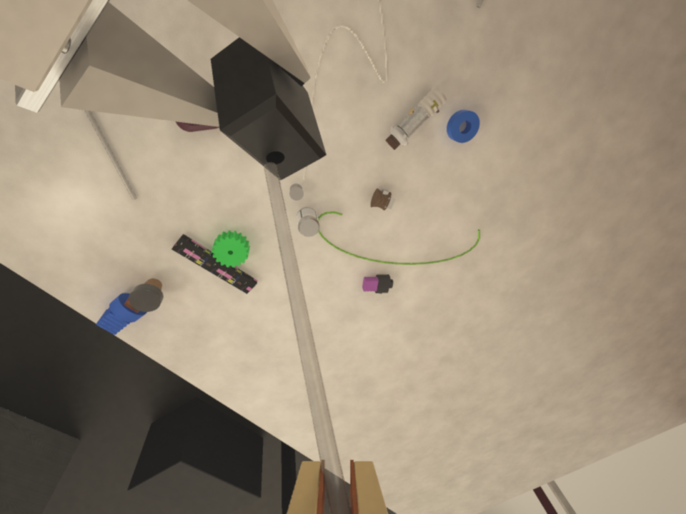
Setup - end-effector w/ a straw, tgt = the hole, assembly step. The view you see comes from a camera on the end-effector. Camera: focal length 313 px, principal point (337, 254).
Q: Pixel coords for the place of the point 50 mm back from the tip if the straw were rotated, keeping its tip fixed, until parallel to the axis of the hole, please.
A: (292, 275)
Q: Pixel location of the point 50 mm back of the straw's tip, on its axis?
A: (292, 275)
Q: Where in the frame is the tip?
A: (270, 167)
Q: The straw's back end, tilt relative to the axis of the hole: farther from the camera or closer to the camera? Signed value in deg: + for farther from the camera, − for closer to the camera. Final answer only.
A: 0
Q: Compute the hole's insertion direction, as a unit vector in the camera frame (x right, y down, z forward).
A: [-0.24, -0.89, 0.39]
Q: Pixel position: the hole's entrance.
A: (275, 158)
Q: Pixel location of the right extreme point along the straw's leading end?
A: (276, 165)
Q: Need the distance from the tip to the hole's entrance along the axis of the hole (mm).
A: 2.6 mm
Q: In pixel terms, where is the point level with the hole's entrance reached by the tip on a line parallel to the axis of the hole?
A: (269, 162)
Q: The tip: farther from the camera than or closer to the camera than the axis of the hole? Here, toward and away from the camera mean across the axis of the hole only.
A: Farther
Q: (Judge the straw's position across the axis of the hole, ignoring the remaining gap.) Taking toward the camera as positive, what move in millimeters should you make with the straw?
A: 1.9 mm
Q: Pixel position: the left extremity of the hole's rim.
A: (266, 159)
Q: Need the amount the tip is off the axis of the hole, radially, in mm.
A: 3.5 mm
